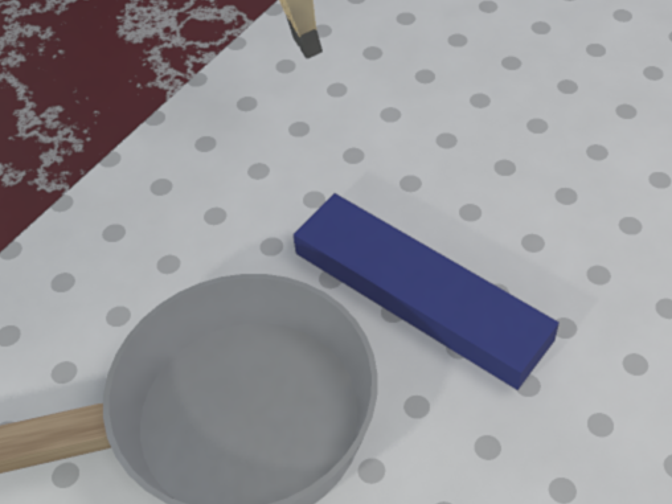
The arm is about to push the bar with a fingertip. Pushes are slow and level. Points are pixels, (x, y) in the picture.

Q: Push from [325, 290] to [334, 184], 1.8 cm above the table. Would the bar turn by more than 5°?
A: Yes.
